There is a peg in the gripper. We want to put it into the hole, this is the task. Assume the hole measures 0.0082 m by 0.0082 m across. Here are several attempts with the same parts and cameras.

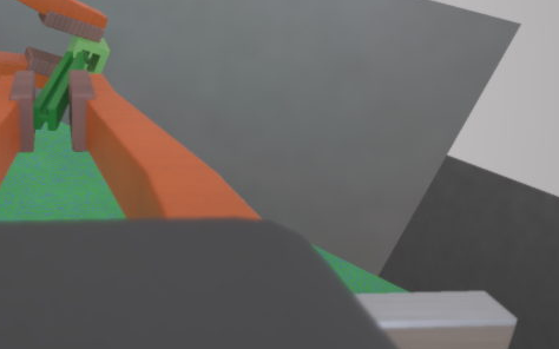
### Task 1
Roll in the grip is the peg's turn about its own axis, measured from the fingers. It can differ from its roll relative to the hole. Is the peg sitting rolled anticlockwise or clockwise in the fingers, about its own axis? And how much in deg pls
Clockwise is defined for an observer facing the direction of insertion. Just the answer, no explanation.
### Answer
0°
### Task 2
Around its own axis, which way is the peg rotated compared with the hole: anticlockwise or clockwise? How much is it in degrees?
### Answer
Anticlockwise, 21°
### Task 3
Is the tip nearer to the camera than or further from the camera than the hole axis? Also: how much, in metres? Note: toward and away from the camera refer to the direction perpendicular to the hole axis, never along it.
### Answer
Nearer, 0.004 m
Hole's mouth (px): (88, 61)
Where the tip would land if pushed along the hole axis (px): (74, 55)

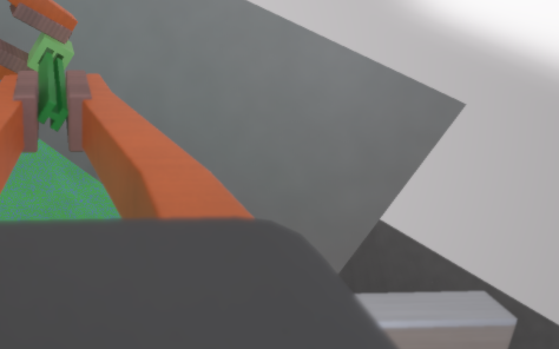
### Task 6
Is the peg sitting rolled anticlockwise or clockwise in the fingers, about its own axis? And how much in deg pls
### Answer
Clockwise, 31°
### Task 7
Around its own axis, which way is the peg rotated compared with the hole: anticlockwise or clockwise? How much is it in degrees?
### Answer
0°
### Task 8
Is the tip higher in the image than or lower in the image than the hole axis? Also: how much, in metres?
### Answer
0.000 m
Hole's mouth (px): (50, 60)
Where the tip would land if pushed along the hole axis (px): (50, 59)

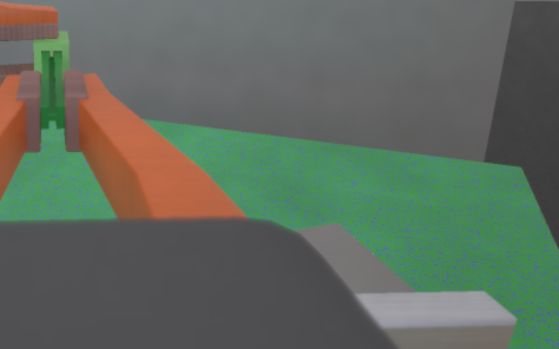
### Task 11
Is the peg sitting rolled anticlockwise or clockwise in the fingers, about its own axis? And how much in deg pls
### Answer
0°
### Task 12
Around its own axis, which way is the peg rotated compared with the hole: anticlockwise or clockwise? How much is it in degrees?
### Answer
0°
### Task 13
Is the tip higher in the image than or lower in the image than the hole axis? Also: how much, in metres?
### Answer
0.000 m
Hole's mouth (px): (51, 60)
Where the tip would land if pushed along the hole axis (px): (51, 60)

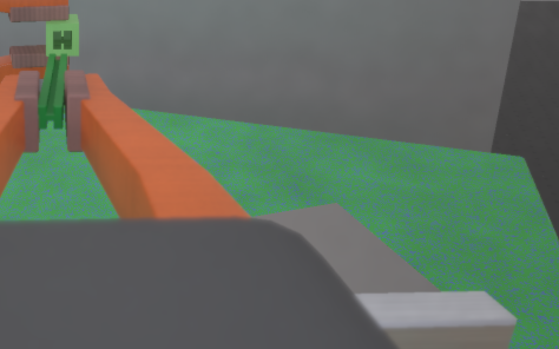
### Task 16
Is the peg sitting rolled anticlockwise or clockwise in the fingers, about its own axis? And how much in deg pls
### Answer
0°
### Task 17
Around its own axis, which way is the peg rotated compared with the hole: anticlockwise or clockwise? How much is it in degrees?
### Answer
0°
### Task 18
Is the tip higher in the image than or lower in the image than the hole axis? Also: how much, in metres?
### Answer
Lower, 0.005 m
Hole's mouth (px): (62, 40)
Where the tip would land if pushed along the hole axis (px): (58, 51)

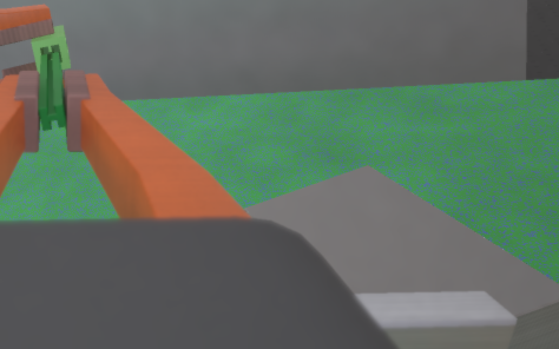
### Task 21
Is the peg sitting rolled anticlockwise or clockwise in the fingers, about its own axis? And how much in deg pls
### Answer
Anticlockwise, 11°
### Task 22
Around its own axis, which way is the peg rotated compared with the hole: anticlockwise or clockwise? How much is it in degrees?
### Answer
0°
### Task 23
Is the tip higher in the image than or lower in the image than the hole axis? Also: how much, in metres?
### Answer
0.000 m
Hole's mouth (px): (51, 55)
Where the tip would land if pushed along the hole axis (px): (51, 55)
